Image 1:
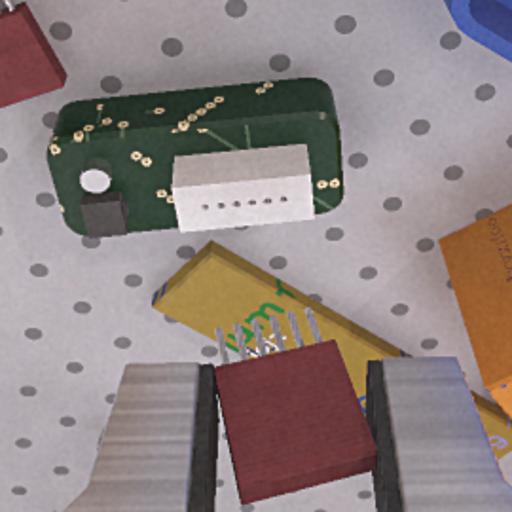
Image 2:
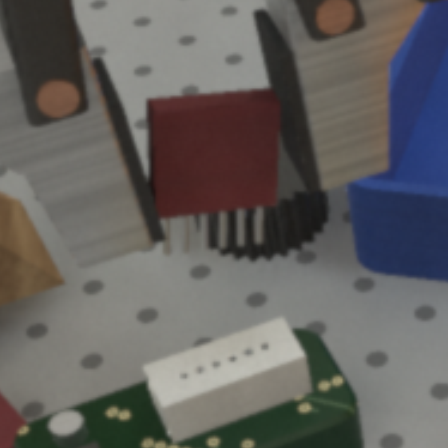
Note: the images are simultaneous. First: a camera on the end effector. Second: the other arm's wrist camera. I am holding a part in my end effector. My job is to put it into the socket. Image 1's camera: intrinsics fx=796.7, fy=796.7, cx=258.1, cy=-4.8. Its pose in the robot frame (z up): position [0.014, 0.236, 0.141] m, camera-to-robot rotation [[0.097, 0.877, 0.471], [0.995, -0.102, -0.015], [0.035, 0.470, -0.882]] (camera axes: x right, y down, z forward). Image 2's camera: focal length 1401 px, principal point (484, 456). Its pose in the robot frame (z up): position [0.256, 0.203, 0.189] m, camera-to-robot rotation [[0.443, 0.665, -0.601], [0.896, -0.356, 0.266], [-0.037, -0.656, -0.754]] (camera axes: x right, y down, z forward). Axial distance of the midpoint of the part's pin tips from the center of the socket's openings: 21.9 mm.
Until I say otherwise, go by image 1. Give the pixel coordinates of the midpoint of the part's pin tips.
(263, 319)

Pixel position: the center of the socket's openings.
(244, 203)

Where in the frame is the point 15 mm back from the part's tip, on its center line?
(292, 417)

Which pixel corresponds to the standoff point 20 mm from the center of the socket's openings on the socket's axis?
(247, 304)

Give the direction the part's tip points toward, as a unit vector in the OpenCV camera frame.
[-0.23, -0.44, 0.87]

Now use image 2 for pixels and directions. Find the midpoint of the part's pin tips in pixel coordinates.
(213, 247)

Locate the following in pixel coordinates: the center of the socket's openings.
(224, 360)

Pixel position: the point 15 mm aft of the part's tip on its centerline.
(213, 152)

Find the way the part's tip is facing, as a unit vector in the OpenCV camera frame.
[-0.14, 0.71, 0.69]

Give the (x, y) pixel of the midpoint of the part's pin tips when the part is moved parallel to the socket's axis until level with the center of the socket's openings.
(240, 360)

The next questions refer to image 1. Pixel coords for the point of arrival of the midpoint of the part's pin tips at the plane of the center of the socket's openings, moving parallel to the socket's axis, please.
(258, 208)

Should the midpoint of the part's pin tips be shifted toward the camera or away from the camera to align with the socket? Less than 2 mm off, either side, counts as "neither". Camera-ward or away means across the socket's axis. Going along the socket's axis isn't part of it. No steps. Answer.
neither

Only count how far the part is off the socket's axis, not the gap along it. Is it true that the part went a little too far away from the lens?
Yes

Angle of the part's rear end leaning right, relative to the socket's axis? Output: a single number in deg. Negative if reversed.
11

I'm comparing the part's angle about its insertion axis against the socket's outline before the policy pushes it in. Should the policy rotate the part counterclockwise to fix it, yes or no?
Yes.

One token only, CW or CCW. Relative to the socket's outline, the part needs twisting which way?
CCW

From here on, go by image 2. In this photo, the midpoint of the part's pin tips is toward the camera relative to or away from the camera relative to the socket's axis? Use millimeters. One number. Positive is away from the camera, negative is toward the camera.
-0.8
